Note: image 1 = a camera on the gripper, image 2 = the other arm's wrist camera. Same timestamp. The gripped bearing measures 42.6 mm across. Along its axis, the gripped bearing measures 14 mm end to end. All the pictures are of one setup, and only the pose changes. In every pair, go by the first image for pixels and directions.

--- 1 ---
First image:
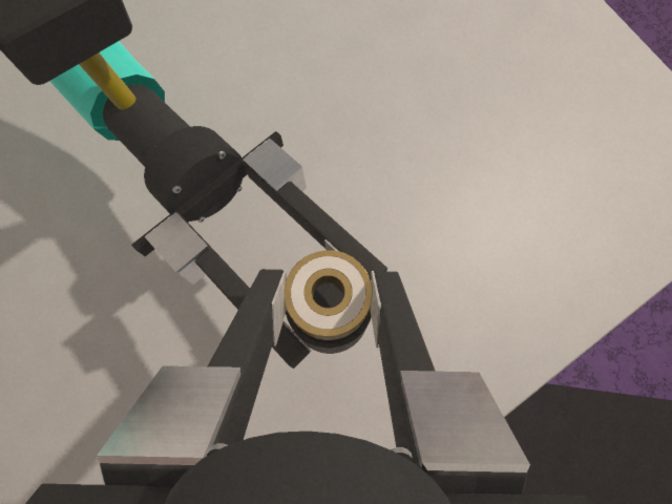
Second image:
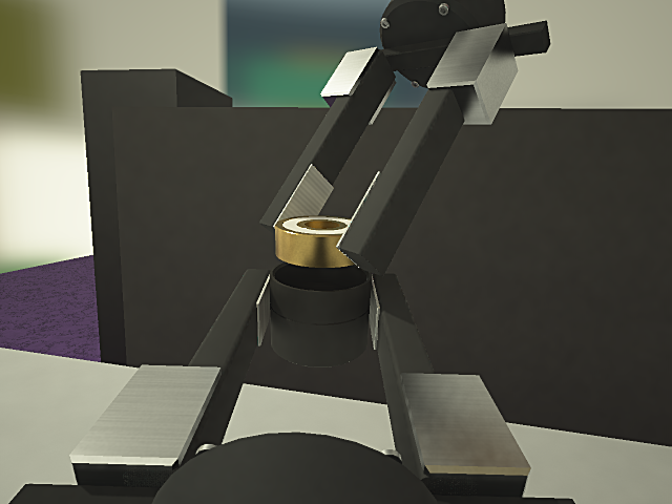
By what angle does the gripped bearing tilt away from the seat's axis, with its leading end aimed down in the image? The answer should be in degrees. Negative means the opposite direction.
0
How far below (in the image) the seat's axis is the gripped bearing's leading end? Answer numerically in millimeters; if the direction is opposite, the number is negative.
0.0
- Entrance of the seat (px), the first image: x=329, y=301
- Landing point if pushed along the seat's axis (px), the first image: x=329, y=301

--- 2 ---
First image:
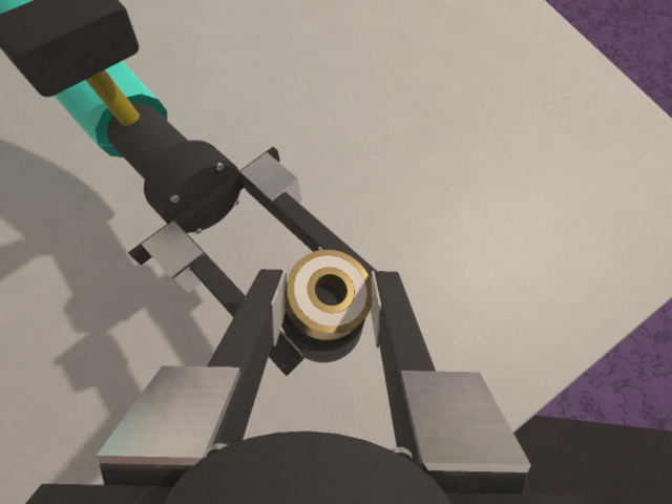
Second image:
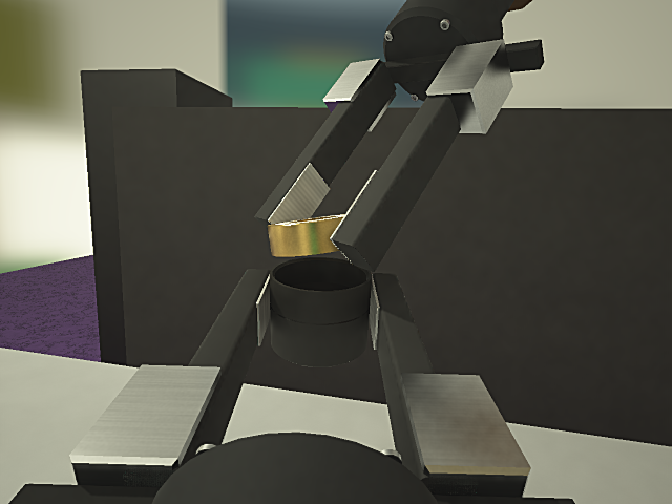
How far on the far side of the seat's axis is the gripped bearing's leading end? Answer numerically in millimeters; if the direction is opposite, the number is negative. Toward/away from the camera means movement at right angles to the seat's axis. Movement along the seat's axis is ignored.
0.6
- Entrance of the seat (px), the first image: x=322, y=306
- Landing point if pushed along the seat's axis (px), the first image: x=326, y=304

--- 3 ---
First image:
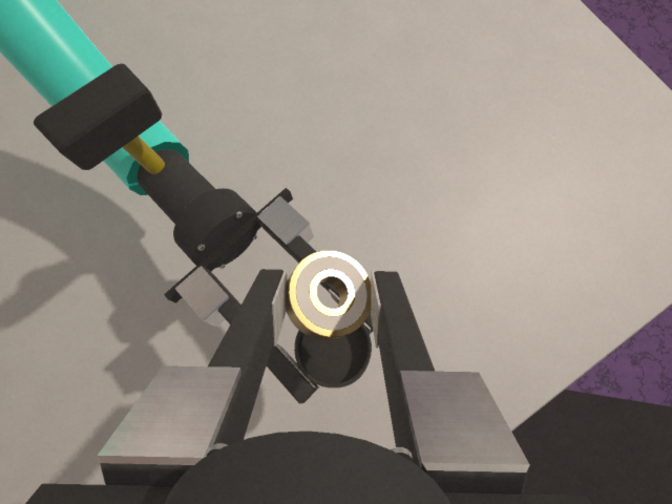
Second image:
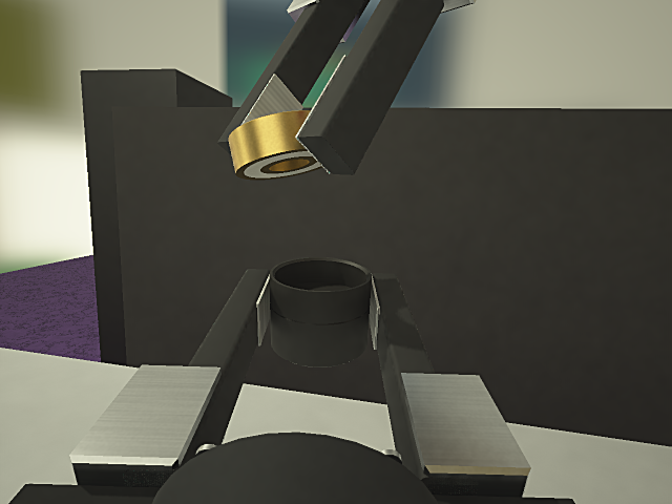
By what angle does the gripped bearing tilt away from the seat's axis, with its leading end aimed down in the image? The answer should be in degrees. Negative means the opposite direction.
-1
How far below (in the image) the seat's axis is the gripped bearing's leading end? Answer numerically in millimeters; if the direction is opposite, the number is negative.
-19.7
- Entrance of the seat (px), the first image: x=332, y=346
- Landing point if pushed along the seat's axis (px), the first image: x=331, y=315

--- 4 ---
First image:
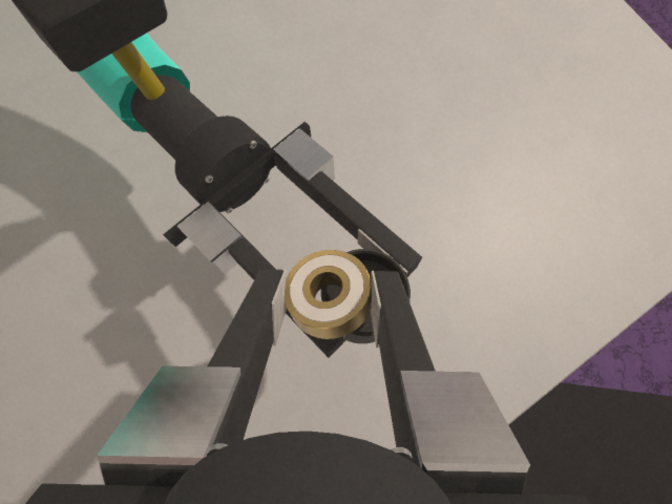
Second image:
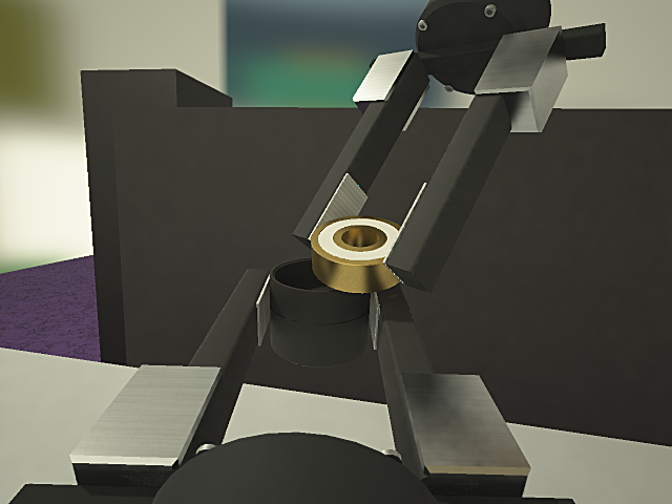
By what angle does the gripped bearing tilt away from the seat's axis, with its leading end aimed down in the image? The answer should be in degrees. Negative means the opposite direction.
13
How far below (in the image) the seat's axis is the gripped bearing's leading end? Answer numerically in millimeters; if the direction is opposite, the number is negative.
6.2
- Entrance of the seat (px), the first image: x=365, y=290
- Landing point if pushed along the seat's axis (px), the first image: x=330, y=302
